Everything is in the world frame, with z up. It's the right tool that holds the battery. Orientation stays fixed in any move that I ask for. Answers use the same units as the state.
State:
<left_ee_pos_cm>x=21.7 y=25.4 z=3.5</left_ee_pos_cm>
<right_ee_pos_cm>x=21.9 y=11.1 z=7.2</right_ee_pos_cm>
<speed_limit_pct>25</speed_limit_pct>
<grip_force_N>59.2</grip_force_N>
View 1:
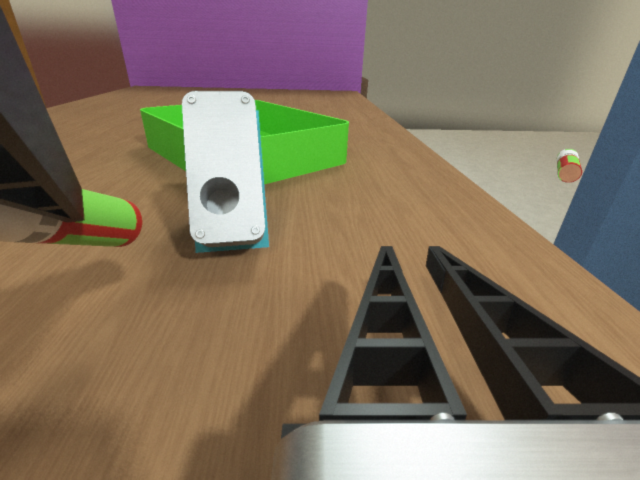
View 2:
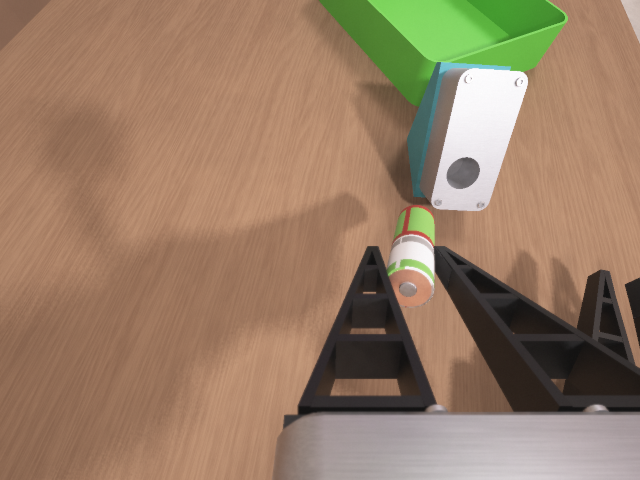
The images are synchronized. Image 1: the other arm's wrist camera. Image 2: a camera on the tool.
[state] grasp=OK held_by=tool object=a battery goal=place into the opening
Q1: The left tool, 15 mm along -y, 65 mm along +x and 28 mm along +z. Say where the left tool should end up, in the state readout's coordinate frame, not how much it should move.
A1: x=28.2 y=23.9 z=6.3
